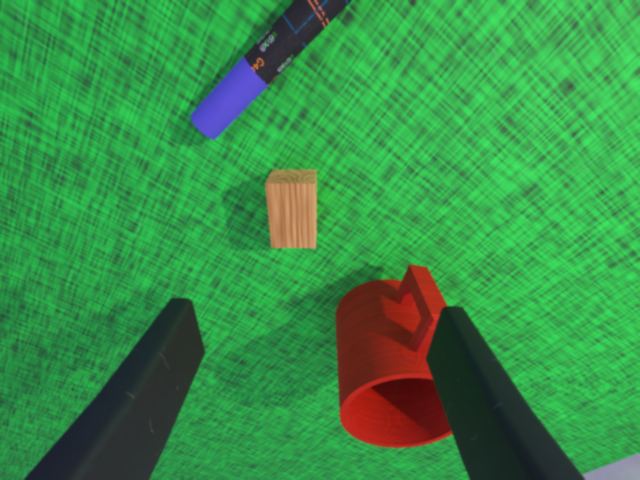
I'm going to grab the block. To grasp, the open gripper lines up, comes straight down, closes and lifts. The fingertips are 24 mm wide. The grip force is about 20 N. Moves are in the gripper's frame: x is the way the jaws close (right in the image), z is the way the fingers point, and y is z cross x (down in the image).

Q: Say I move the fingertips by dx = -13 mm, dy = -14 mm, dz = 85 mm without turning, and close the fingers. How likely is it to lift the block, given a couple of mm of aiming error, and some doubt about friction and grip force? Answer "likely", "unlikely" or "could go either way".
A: could go either way

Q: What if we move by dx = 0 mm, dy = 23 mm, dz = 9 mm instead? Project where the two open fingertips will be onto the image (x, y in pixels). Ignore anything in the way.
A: (219, 355) and (411, 360)

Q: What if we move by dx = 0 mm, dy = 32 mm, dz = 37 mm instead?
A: (241, 317) and (391, 322)

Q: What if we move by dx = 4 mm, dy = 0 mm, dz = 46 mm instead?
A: (247, 247) and (406, 252)

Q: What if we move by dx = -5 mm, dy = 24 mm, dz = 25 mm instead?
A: (221, 323) and (388, 328)

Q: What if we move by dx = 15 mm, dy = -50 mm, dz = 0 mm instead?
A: (225, 162) and (554, 172)

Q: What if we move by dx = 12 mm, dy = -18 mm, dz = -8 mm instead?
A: (224, 304) and (509, 312)

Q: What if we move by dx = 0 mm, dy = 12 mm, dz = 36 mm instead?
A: (236, 285) and (400, 290)
